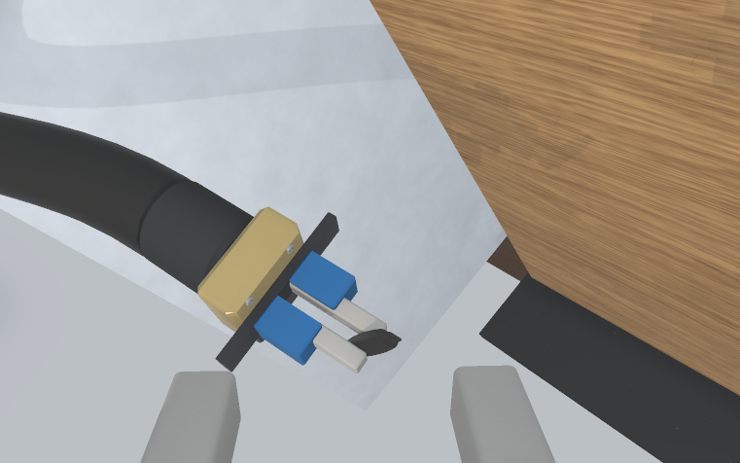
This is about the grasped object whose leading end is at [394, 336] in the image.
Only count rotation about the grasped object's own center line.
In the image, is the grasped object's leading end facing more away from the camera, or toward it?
Toward

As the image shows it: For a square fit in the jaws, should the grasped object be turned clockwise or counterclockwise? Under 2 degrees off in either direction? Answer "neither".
Clockwise

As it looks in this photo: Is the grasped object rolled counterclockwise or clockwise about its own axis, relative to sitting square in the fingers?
Counterclockwise
